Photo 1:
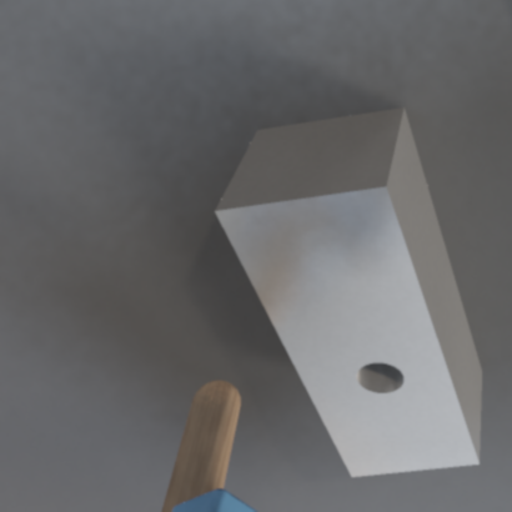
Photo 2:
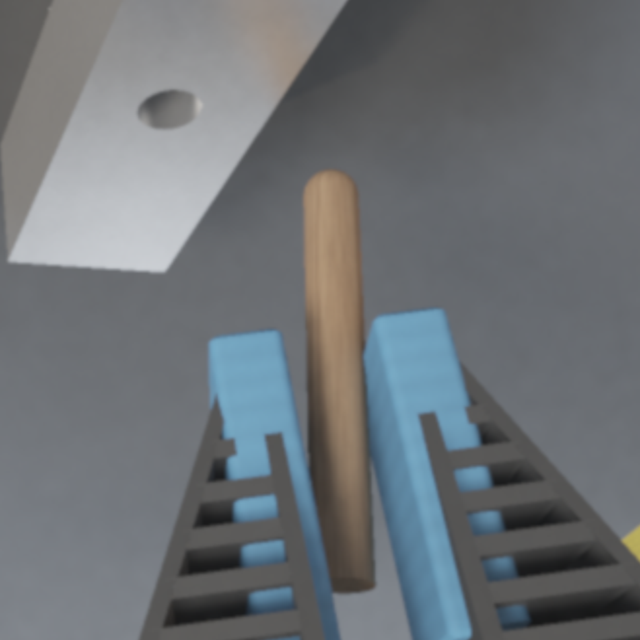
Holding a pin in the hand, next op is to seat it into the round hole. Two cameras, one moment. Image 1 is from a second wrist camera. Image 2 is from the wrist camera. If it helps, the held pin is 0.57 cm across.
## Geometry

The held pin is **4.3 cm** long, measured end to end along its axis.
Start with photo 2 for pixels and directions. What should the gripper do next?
Tilt the pin's tail end 10° right and 2° away from the camera, pivoting on its tip. Shift the pin 15 mm left and 14 mm towards the camera. Then push it straight in.
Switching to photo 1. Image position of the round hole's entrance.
[380, 378]
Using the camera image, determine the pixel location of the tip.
[220, 386]
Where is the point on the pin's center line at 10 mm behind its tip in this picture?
[204, 453]
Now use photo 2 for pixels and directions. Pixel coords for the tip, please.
[330, 174]
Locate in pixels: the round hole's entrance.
[169, 110]
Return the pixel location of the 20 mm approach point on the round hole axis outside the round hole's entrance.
[197, 290]
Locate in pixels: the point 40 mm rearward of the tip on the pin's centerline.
[341, 548]
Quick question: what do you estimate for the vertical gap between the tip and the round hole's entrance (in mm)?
2 mm
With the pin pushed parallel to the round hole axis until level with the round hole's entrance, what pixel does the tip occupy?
[326, 157]
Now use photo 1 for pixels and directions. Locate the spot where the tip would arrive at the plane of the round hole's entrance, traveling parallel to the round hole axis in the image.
[226, 372]
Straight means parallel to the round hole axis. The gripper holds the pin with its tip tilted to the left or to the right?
The tip is tilted to the left.
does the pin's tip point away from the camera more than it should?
yes
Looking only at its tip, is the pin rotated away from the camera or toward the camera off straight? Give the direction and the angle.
Away from the camera, 7°
